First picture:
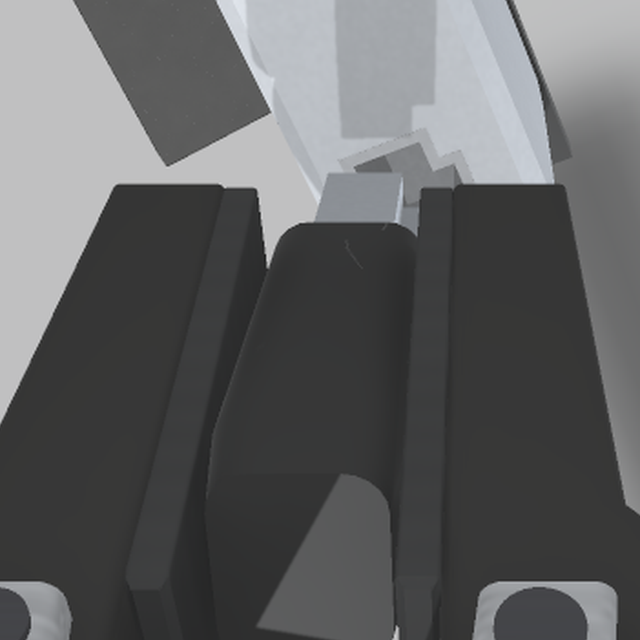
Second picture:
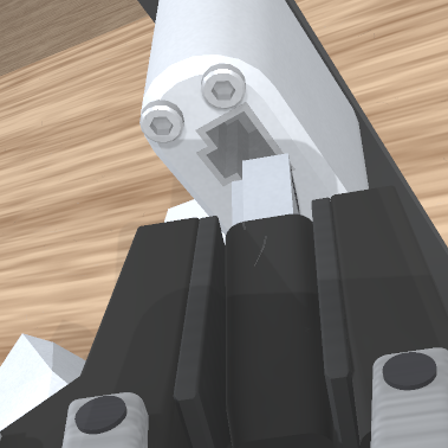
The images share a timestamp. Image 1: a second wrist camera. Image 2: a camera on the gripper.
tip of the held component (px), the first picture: (367, 231)
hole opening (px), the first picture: (410, 206)
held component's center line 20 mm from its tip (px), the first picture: (347, 336)
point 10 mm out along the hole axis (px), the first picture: (407, 253)
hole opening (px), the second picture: (246, 150)
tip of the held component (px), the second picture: (272, 188)
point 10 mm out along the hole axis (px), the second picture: (246, 190)
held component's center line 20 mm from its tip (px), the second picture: (278, 284)
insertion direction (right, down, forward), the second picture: [-0.02, -0.71, 0.70]
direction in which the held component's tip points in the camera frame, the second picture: [-0.04, -0.74, 0.68]
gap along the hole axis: 0.84 cm
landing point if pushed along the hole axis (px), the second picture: (271, 154)
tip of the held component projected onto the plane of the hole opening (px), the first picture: (373, 193)
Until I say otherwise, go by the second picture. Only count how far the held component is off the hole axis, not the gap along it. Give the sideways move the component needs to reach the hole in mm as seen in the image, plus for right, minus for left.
-3.8 mm
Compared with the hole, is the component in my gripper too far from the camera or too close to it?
It's too far from the camera.
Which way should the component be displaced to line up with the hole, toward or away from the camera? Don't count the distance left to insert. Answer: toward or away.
toward
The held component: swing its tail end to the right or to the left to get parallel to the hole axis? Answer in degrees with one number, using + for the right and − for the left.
-1.3
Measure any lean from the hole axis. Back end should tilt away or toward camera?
toward
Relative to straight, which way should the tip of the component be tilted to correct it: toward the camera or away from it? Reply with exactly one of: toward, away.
away
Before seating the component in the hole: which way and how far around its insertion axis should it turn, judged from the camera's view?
counterclockwise 21.6°
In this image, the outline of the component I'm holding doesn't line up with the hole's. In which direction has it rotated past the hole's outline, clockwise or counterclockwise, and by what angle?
Clockwise, 21.6°.
